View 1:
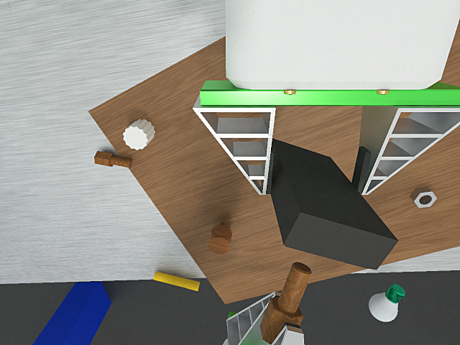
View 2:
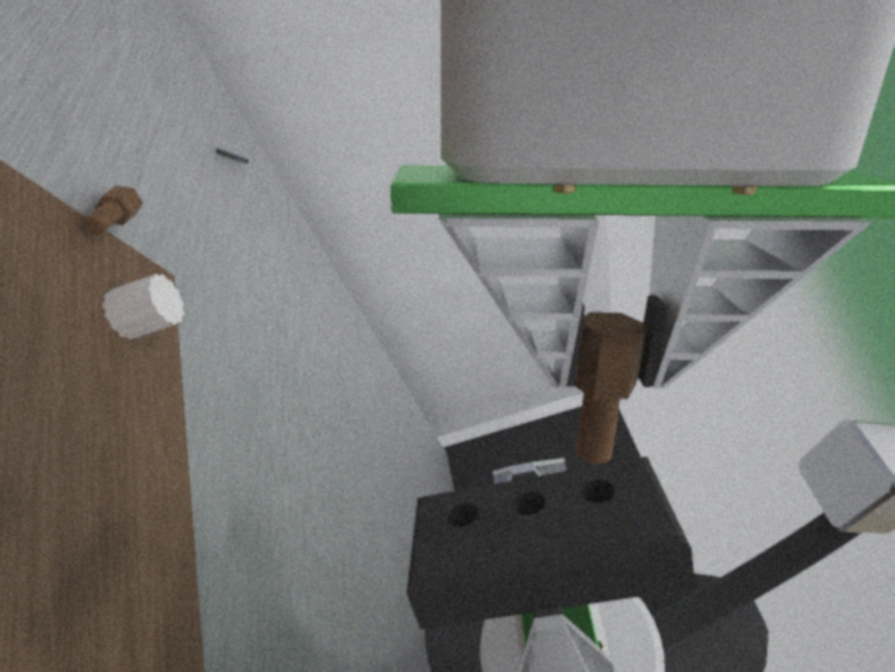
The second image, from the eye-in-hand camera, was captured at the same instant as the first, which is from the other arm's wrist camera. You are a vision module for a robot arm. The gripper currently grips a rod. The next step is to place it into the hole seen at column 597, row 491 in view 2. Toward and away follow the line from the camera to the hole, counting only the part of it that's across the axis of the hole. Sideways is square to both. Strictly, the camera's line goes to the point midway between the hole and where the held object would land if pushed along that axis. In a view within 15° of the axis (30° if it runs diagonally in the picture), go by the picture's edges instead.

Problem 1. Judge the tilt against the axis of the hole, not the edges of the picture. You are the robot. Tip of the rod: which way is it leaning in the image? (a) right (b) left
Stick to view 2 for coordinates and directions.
b
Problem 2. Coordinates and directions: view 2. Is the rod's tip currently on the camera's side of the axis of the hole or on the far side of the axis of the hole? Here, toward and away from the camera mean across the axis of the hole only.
Camera's side
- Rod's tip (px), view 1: (302, 266)
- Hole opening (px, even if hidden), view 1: (304, 227)
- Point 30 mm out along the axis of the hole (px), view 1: (276, 277)
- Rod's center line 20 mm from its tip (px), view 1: (287, 304)
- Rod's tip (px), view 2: (592, 454)
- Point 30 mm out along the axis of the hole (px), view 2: (582, 406)
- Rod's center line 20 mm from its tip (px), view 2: (602, 389)
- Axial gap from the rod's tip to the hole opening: 20.3 mm
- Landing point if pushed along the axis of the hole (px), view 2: (603, 512)
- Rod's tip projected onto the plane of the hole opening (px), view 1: (322, 232)
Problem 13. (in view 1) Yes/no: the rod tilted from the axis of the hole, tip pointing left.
Yes
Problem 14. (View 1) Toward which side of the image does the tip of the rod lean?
Left
